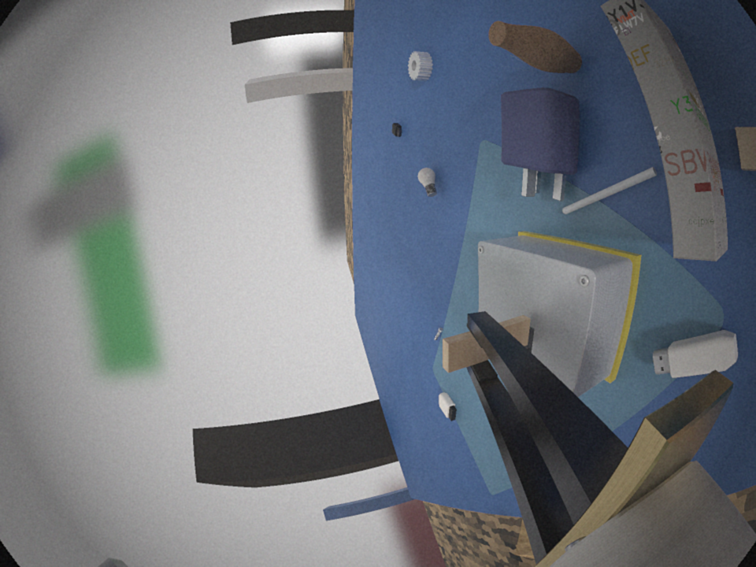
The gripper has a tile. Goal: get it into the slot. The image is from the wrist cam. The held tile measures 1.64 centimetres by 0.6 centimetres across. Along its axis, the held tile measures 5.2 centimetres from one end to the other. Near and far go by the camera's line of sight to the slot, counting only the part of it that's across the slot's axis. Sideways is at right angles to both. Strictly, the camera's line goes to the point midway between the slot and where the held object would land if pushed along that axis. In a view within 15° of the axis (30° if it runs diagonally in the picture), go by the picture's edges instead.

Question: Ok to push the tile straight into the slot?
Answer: No. Move the tile 0.6 cm toward the bottom of the picture and 0.5 cm away from the viewer. Then guide it straight in.
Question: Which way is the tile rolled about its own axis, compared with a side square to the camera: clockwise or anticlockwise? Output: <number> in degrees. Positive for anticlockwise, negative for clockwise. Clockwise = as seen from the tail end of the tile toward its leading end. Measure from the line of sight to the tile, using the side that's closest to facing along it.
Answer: -35.2
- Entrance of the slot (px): [528, 340]
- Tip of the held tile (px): [525, 329]
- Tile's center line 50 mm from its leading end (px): [449, 354]
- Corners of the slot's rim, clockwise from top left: [526, 324], [533, 329], [530, 355], [523, 350]
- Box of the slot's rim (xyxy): [523, 324, 533, 355]
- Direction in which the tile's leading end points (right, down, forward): [0.96, -0.17, 0.23]
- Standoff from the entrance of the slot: 0.3 cm
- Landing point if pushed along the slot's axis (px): [530, 328]
